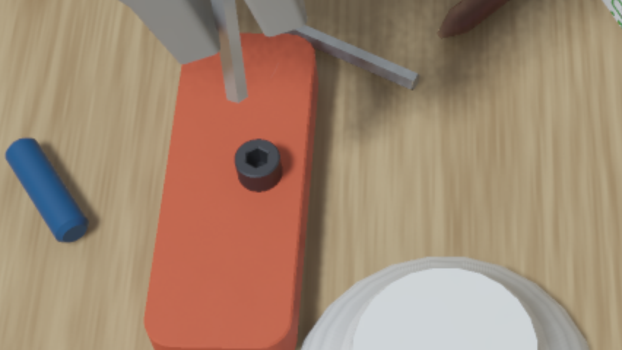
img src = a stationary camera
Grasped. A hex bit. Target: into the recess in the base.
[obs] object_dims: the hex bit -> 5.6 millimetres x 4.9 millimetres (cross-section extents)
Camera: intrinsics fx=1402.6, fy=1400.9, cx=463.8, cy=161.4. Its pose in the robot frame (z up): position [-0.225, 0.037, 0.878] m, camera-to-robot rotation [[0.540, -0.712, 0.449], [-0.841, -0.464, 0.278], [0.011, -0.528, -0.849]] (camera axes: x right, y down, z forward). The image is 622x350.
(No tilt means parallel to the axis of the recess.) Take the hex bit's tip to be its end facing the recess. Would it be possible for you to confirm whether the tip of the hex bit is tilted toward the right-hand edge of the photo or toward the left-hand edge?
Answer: It is tilted toward the left-hand edge.
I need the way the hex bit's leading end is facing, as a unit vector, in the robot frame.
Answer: [-0.03, 0.03, -1.00]
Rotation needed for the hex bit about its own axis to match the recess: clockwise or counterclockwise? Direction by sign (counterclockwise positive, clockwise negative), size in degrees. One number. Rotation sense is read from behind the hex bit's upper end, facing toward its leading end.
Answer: -13
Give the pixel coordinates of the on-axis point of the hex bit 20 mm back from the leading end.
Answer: x=229, y=42
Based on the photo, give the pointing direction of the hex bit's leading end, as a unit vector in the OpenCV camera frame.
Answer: [-0.05, 0.53, 0.85]
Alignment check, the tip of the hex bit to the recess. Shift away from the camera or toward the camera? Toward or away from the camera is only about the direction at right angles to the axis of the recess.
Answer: Away
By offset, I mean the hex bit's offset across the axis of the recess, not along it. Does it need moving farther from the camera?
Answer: Yes.
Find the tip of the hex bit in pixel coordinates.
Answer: x=236, y=94
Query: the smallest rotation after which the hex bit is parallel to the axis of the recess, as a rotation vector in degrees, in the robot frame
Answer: [-2, -1, 0]
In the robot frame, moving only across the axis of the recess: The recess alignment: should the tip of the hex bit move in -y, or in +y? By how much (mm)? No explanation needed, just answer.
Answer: 3.0 mm +y
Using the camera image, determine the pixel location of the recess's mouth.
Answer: x=256, y=157
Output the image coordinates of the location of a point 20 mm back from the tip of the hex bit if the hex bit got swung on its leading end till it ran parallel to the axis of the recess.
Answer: x=225, y=42
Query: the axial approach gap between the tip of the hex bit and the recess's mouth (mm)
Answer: 36.5
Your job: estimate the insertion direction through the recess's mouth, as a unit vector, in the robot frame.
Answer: [0.00, 0.00, -1.00]
